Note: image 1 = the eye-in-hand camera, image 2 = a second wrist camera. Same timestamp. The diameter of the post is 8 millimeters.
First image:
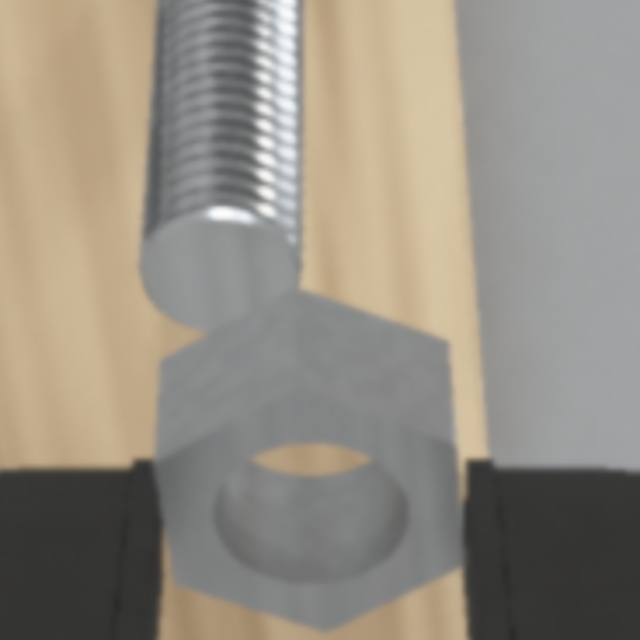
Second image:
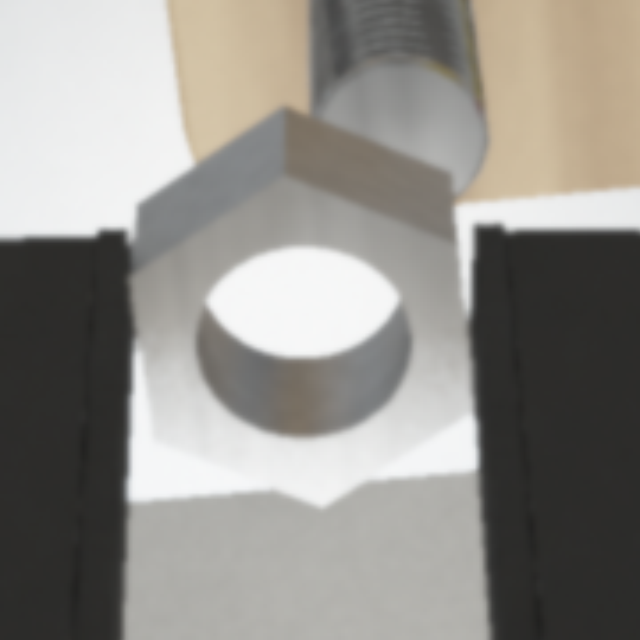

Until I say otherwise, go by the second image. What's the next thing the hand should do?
Shift the grasped object 4.4 mm right and 0.7 mm closer to the camera. Then slide it straight on.
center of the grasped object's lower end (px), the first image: [311, 407]
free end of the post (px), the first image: [220, 275]
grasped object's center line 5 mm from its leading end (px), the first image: [311, 486]
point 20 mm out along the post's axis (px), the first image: [209, 583]
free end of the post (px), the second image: [400, 141]
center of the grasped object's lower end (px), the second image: [302, 265]
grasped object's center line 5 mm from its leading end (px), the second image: [303, 323]
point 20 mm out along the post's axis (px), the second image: [418, 364]
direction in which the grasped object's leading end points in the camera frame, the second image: [0.02, -0.48, 0.88]
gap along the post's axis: 10.0 mm
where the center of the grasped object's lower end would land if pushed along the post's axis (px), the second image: [301, 161]
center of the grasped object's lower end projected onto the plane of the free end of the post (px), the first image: [311, 261]
